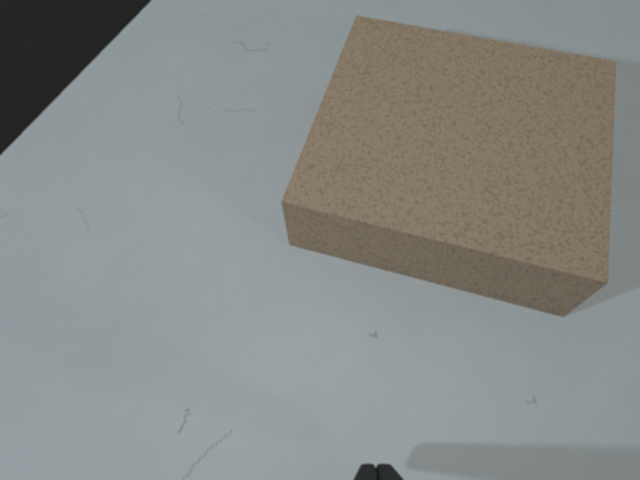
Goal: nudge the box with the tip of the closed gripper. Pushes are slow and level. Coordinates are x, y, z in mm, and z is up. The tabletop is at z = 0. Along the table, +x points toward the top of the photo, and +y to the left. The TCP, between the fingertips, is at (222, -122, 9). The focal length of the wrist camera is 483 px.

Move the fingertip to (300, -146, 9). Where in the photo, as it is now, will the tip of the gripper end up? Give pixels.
(434, 204)

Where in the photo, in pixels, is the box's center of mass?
(451, 154)

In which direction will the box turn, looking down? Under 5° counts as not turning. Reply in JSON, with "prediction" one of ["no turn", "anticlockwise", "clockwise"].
{"prediction": "no turn"}
